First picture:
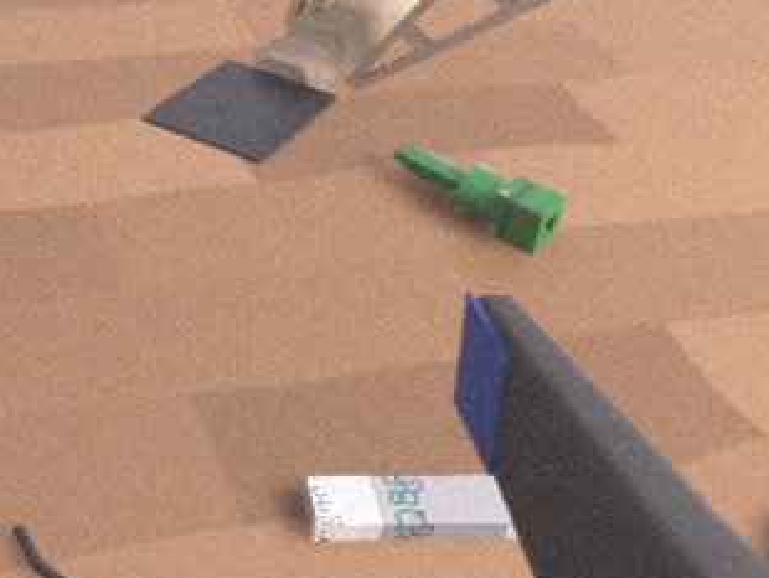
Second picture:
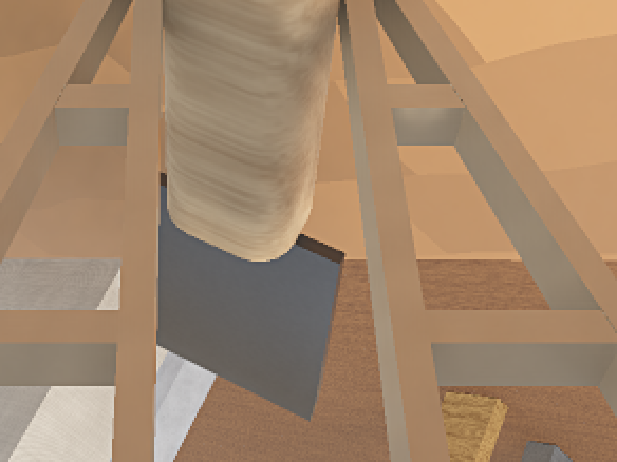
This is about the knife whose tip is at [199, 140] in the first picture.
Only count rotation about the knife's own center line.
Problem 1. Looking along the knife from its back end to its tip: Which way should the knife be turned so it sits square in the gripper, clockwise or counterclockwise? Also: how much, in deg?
Counterclockwise, 28°
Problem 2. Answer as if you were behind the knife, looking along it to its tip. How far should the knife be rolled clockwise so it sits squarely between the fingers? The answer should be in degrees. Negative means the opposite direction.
-28
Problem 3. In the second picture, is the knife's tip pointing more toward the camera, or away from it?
Away
